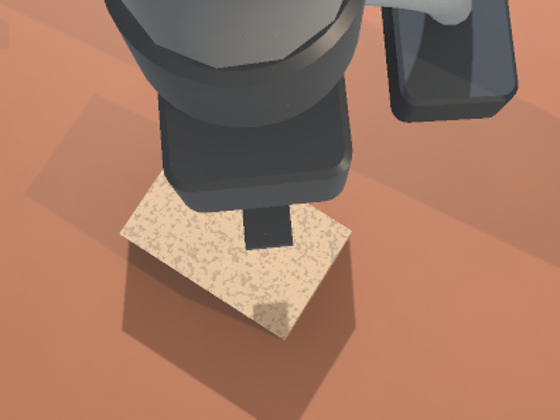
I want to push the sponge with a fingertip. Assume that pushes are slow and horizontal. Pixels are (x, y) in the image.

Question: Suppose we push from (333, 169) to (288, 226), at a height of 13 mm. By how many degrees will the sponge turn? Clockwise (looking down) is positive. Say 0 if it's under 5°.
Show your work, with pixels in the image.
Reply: In the image, it goes mostly down.
The center of mass is at (237, 235).
The push's line passes right of the center of mass.
Pushing down, right of the center of mass, turns it clockwise.
Answer: 15
